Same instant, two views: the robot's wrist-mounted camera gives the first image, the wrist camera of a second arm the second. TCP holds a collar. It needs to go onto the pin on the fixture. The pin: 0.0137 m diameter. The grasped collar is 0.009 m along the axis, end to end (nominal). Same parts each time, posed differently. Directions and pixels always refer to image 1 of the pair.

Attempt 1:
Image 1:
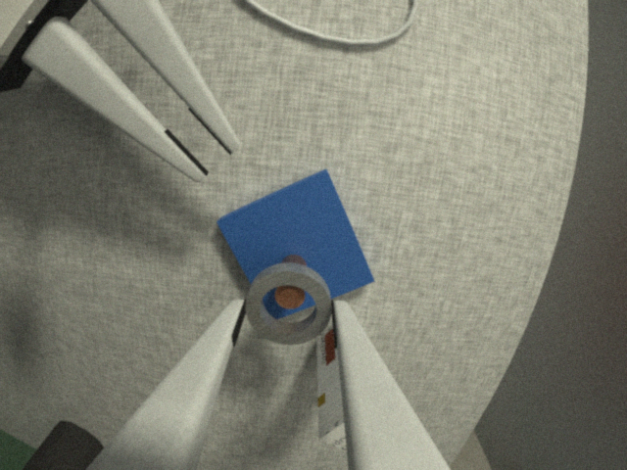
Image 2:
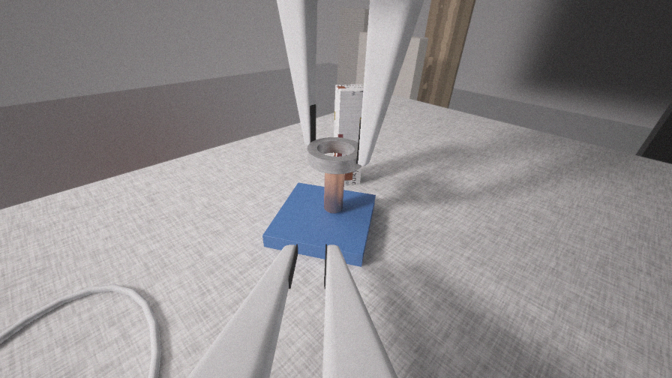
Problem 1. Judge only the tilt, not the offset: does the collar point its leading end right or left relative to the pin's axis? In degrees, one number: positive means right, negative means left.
0
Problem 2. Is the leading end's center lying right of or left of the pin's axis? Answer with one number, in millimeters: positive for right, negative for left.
0
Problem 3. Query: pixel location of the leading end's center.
[289, 300]
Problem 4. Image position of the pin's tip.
[289, 298]
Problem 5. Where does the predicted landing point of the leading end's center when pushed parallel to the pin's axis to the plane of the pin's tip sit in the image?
[289, 298]
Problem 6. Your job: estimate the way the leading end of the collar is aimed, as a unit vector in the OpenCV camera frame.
[0.00, -0.33, 0.95]

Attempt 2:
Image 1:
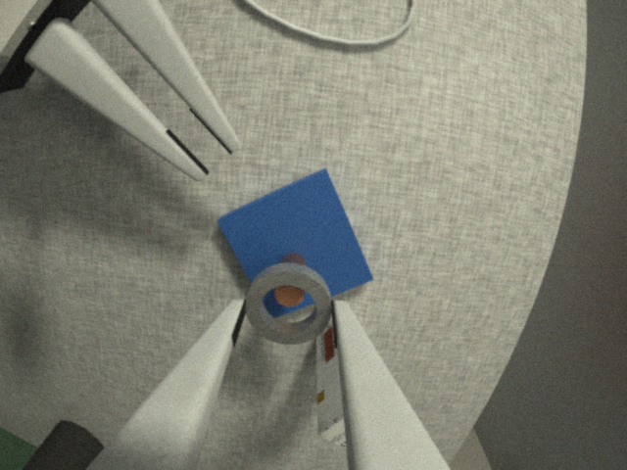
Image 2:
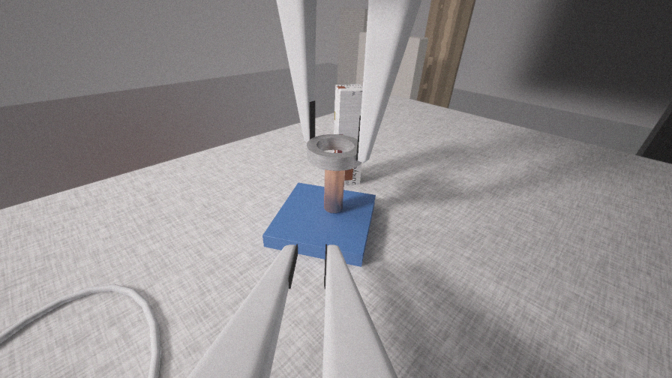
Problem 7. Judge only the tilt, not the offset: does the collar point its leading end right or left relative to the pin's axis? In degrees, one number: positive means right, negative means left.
0
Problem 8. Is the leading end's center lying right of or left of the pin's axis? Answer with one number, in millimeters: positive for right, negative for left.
0
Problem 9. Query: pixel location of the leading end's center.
[289, 300]
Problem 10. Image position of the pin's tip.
[289, 296]
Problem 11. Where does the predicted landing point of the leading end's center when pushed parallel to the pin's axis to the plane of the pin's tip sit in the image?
[290, 295]
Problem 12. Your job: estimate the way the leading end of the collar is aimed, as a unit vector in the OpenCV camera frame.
[0.00, -0.33, 0.94]

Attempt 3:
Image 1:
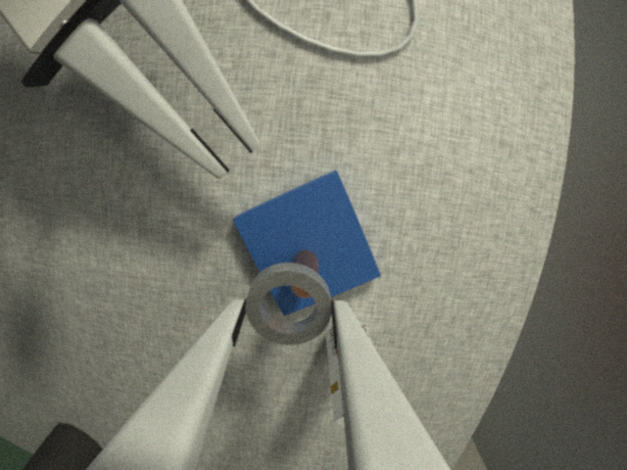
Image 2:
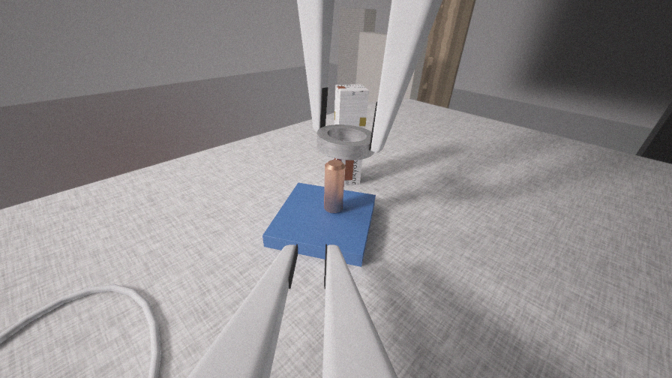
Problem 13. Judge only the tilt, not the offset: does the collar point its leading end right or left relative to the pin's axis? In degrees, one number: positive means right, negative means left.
1
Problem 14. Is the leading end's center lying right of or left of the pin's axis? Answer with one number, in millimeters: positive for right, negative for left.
-7
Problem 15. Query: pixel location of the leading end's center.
[289, 300]
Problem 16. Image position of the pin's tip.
[305, 286]
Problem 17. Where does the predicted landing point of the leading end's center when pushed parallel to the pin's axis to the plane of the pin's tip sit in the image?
[290, 288]
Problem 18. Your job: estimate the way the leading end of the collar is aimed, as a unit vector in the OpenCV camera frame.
[0.00, -0.33, 0.95]

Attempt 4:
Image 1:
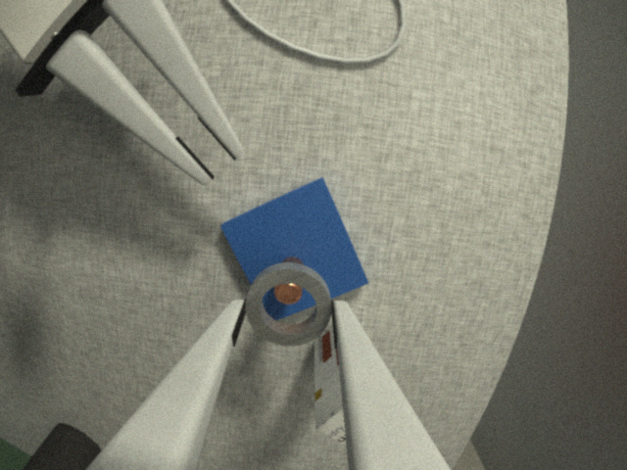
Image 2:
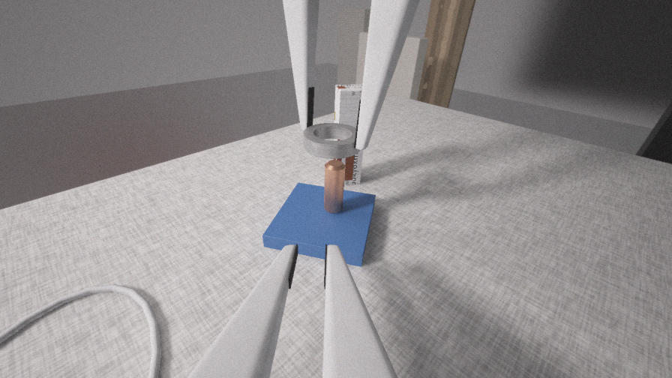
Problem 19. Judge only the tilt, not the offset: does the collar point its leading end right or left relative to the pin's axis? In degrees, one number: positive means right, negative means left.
0
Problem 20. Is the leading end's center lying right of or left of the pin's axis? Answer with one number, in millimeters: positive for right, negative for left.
1
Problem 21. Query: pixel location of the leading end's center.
[289, 301]
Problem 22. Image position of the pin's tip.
[287, 293]
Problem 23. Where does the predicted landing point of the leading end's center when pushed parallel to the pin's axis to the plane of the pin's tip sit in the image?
[290, 290]
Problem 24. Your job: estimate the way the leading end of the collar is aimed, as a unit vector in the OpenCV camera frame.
[-0.01, -0.25, 0.97]
